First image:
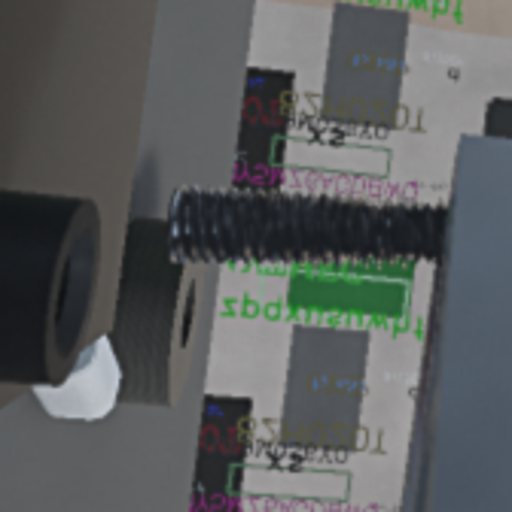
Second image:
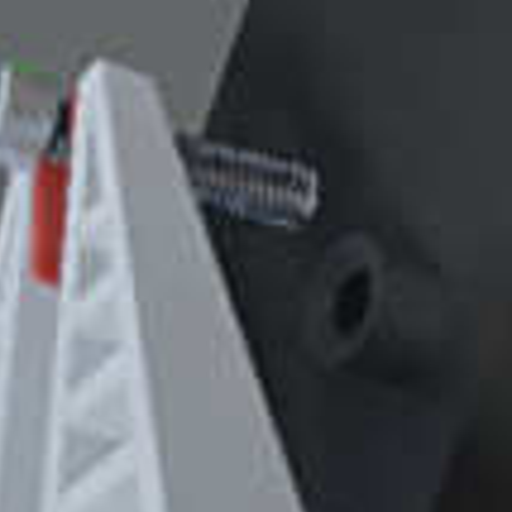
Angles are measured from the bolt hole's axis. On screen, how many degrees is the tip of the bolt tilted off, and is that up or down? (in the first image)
4°, down
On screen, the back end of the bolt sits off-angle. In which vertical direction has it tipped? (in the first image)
Up
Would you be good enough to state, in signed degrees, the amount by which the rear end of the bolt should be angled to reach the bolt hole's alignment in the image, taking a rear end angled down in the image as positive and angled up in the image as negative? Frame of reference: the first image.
+4°
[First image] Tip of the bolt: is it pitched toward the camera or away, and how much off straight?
Away, 4°
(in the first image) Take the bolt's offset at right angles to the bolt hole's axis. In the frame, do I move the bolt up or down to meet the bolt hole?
down
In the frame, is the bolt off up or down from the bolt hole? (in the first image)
up
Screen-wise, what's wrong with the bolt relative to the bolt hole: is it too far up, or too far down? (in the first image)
It's too far up on the screen.
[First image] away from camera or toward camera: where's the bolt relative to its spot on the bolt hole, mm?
away from camera, 6.9 mm
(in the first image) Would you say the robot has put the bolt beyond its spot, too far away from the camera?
Yes
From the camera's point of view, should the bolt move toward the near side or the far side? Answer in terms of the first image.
Toward the near side.
